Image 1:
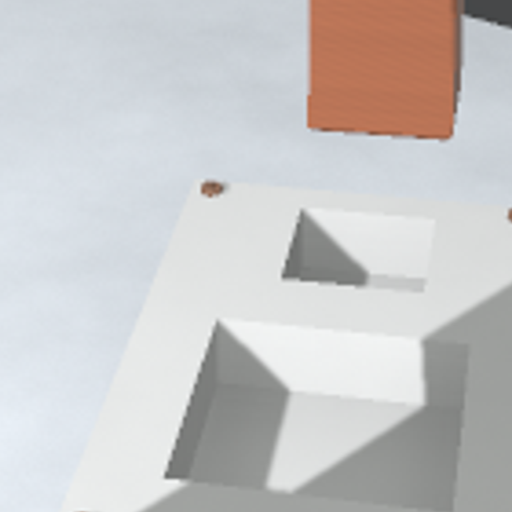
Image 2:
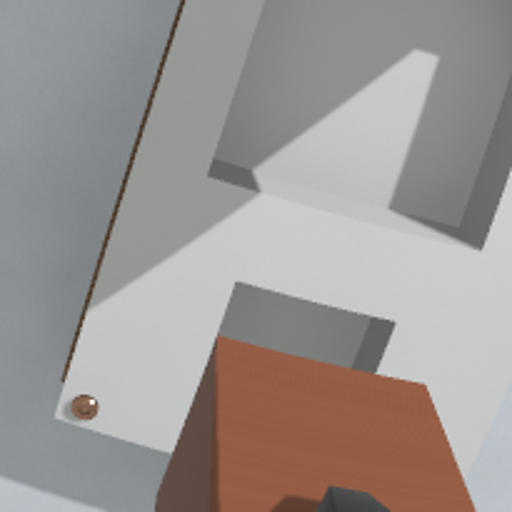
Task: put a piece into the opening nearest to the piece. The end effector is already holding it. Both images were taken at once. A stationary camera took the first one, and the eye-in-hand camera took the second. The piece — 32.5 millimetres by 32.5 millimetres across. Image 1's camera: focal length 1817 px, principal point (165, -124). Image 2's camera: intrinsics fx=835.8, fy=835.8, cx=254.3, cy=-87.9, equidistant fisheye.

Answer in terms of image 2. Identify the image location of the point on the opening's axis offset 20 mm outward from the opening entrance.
(298, 421)
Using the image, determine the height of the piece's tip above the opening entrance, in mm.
42.7
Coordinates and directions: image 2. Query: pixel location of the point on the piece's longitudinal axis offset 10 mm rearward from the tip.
(291, 479)
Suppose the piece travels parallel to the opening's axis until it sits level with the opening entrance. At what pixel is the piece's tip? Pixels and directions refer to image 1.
(383, 268)
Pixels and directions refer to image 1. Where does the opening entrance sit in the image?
(360, 248)
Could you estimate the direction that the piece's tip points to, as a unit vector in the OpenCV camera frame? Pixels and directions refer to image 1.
[0.01, 0.96, 0.27]
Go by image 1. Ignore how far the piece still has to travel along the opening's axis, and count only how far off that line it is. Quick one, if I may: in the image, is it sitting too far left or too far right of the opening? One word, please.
right
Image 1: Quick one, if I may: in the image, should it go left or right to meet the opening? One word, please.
left
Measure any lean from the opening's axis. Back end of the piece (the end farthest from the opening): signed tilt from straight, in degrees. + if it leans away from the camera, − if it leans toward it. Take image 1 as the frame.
4.3°
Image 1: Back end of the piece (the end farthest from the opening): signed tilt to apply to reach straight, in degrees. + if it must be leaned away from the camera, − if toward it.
-4.3°
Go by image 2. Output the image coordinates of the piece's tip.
(287, 440)
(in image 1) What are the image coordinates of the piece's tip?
(386, 109)
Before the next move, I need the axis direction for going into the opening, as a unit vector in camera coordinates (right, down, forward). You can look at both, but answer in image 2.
[-0.04, 0.08, 1.00]
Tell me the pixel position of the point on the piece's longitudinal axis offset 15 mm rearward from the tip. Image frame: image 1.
(387, 49)
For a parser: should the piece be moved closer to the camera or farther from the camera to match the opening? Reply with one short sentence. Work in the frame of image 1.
It should be moved farther from the camera.
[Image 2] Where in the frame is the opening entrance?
(290, 373)
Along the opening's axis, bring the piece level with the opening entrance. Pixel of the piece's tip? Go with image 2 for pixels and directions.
(272, 332)
